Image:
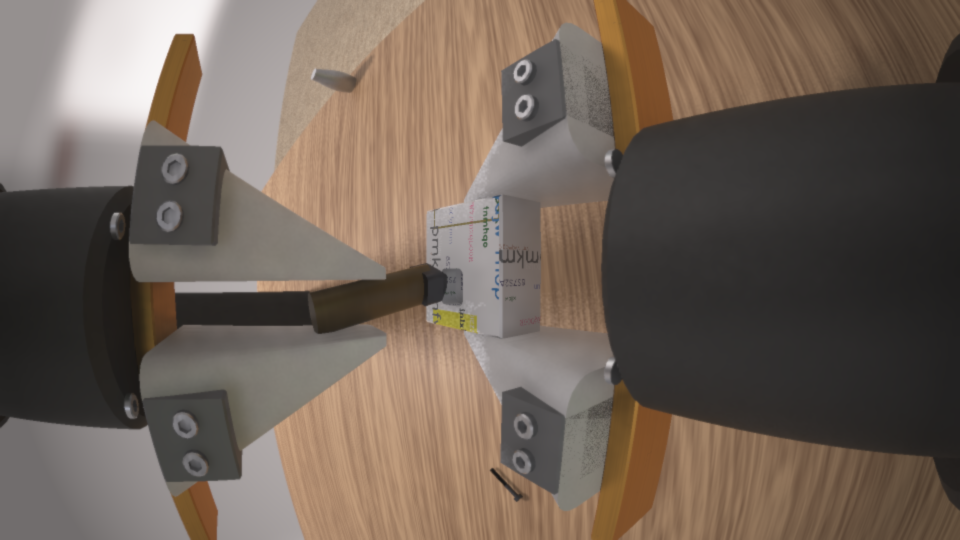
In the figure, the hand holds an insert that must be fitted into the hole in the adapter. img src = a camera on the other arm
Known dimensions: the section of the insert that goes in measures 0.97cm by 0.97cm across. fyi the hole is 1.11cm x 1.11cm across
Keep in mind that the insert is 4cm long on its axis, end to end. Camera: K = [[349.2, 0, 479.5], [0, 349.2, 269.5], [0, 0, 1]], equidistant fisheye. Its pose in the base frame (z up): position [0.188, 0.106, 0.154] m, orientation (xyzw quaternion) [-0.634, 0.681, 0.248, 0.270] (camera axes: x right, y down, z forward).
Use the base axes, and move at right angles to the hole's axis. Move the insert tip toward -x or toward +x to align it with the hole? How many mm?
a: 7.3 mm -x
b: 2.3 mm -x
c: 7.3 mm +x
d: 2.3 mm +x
b

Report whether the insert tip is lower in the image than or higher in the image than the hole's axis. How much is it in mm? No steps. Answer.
Higher, 2.3 mm

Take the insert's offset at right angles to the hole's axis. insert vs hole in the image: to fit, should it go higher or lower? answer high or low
low

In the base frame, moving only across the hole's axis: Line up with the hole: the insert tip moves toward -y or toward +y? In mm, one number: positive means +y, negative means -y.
-1.5

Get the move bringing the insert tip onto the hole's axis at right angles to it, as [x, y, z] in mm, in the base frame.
[-2.3, -1.5, 0.1]

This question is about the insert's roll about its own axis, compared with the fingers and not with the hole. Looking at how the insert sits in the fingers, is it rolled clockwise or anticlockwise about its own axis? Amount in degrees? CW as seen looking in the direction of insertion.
Clockwise, 20 degrees

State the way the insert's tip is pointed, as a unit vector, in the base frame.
[0.20, -0.11, -0.97]

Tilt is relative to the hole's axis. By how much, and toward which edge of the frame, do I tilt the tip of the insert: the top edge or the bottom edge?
12° toward the bottom edge

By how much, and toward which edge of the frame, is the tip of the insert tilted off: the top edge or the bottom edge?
12° toward the top edge

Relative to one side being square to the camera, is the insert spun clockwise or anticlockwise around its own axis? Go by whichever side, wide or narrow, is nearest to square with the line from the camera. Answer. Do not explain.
Clockwise

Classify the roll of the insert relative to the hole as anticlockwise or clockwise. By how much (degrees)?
Clockwise, 20 degrees

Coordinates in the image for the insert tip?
(442, 279)

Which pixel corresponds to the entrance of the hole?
(451, 287)

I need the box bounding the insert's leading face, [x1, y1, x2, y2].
[437, 269, 447, 289]

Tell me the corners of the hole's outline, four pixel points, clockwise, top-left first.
(440, 268), (463, 268), (463, 307), (440, 304)

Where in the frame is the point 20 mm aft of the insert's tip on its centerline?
(383, 295)

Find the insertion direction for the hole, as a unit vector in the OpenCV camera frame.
[0.75, 0.00, 0.66]

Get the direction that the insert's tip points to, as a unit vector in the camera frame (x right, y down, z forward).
[0.74, -0.20, 0.65]

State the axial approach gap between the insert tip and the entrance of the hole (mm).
2.0 mm

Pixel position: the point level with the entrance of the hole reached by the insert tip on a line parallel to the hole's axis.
(448, 279)
